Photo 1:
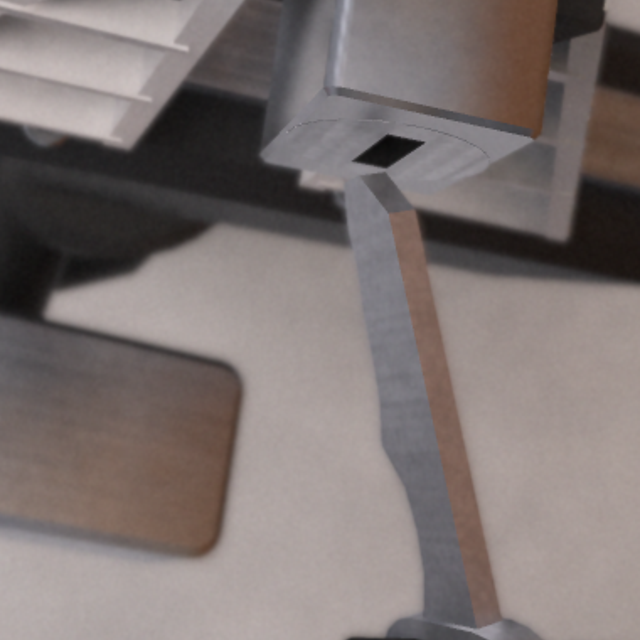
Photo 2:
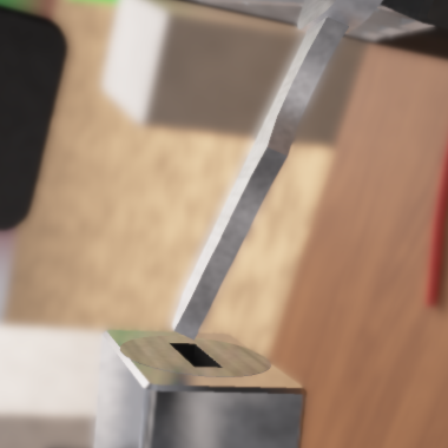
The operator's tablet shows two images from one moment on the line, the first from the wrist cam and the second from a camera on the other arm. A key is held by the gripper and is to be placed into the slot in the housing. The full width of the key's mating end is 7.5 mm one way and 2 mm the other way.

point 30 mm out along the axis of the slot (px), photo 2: (225, 13)
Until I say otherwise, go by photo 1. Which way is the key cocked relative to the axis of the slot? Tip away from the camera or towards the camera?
towards
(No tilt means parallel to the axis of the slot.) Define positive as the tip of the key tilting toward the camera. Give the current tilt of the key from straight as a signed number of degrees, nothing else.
6
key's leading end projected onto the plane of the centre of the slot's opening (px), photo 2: (180, 354)
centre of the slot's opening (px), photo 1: (387, 151)
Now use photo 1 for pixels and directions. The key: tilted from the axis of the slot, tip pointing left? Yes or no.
yes
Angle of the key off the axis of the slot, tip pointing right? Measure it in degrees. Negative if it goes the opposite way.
-20
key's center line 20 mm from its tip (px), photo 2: (280, 128)
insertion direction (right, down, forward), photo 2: [-0.06, 0.99, 0.15]
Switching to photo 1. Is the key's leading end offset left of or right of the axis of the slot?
left
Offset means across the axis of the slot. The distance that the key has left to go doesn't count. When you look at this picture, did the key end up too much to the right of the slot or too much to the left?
left
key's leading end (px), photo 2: (182, 333)
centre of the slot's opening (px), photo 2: (194, 355)
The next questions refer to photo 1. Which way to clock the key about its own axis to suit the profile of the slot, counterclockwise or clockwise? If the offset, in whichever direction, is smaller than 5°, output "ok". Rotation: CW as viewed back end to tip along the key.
counterclockwise
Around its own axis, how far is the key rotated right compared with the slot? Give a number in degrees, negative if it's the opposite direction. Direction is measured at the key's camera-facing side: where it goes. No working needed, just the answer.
11
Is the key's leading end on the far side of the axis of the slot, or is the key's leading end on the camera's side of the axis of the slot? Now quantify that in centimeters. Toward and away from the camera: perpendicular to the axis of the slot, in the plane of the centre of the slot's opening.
0.0 cm
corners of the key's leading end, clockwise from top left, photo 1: (343, 183), (358, 175), (385, 171), (369, 179)
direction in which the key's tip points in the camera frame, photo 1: [-0.21, -0.98, 0.01]
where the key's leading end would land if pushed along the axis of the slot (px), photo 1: (368, 147)
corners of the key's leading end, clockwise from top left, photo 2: (171, 326), (191, 335), (194, 340), (173, 330)
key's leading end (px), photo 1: (364, 177)
